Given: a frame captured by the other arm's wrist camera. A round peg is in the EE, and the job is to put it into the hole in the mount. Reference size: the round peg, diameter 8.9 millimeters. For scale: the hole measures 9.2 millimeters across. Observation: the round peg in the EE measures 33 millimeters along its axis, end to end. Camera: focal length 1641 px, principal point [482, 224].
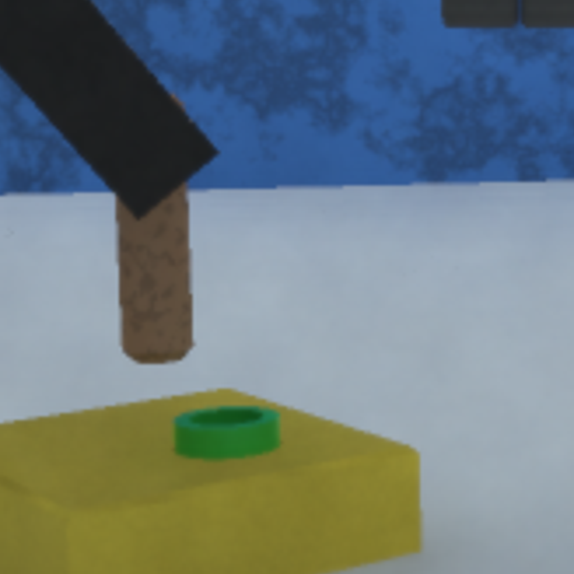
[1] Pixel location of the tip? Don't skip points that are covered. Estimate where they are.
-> [158, 359]
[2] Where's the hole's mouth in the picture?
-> [226, 417]
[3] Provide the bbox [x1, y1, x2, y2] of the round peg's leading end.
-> [134, 355, 182, 363]
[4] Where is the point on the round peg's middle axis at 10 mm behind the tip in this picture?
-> [155, 280]
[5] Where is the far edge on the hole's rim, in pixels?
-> [225, 409]
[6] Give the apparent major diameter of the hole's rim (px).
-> 75
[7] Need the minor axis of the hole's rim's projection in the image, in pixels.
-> 16
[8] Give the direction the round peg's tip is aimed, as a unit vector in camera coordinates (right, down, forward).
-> [0.02, 1.00, 0.10]
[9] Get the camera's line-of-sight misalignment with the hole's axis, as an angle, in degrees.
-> 78
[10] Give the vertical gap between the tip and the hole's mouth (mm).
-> 7
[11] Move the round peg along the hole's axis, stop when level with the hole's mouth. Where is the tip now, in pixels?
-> [160, 414]
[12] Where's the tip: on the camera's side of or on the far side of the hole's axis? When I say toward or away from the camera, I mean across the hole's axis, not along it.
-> far side
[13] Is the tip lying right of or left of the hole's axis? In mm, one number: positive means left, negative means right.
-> 8
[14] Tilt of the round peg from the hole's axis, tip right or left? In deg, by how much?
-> 0 deg
